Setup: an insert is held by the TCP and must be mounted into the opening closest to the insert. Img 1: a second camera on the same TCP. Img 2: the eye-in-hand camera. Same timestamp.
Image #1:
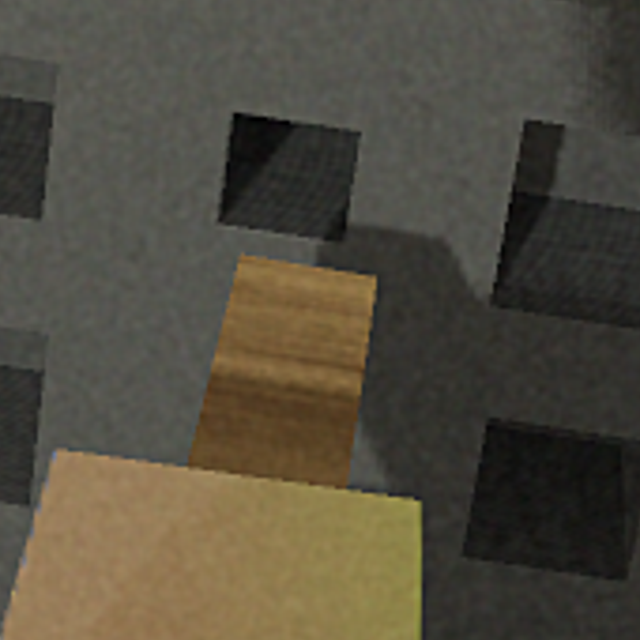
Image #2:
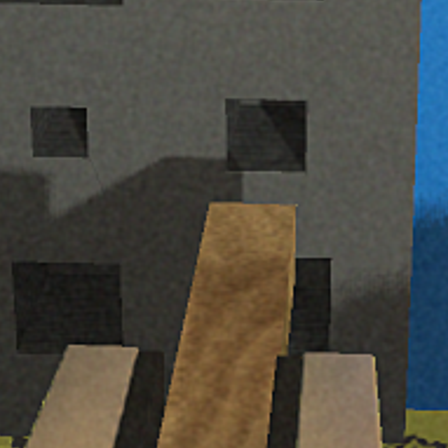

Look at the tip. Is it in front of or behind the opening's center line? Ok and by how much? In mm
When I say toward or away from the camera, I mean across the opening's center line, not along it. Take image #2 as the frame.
behind, 3.0 mm
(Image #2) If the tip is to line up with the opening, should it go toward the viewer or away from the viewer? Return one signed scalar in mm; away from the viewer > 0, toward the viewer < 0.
-3.0
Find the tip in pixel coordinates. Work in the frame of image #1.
(298, 324)
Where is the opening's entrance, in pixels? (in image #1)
(288, 180)
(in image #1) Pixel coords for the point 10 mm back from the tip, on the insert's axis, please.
(283, 403)
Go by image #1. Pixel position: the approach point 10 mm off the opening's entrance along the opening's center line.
(274, 243)
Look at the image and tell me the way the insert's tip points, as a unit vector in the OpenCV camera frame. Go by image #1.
[0.03, -0.34, 0.94]
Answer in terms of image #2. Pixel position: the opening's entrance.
(265, 136)
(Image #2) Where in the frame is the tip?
(252, 241)
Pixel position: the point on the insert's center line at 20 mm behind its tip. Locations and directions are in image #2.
(237, 341)
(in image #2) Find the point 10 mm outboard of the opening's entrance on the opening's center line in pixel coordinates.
(259, 174)
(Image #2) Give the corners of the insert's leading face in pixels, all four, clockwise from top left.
(209, 202), (296, 205), (294, 279), (209, 277)
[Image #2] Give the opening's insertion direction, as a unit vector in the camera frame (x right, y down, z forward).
[-0.01, -0.32, 0.95]
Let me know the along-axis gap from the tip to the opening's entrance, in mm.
20.9 mm
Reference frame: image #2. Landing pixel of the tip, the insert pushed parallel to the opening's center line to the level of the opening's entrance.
(265, 157)
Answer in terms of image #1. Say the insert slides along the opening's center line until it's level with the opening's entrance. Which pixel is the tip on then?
(325, 185)
